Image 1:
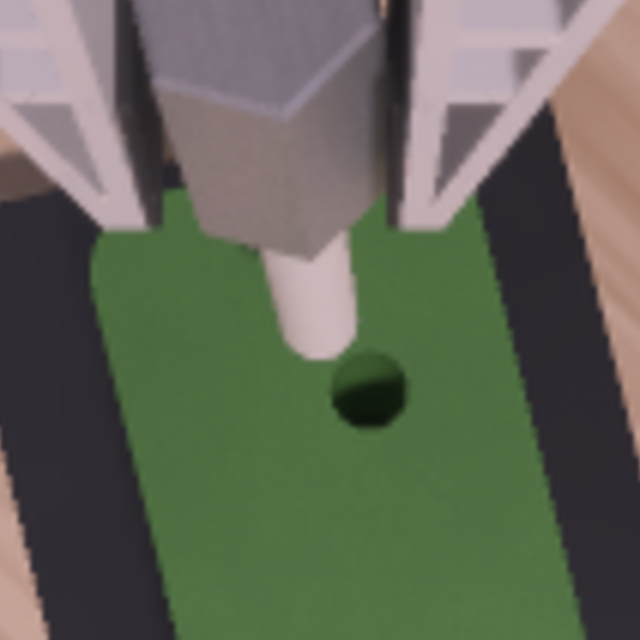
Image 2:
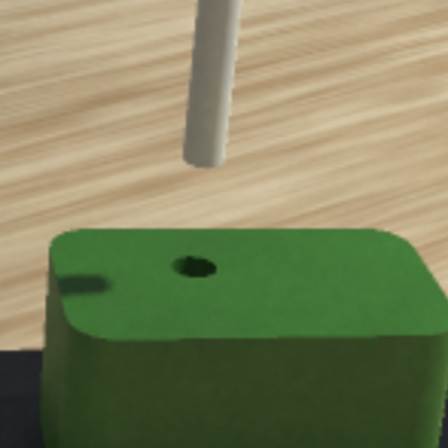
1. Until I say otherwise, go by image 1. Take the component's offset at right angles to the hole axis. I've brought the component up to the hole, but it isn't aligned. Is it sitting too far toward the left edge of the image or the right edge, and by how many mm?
The left edge, 5.4 mm
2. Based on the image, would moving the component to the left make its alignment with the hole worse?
Yes
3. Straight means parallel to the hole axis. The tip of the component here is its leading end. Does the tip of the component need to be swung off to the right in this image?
No.
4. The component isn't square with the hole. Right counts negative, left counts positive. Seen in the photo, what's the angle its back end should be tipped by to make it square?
-3°
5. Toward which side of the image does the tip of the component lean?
Right
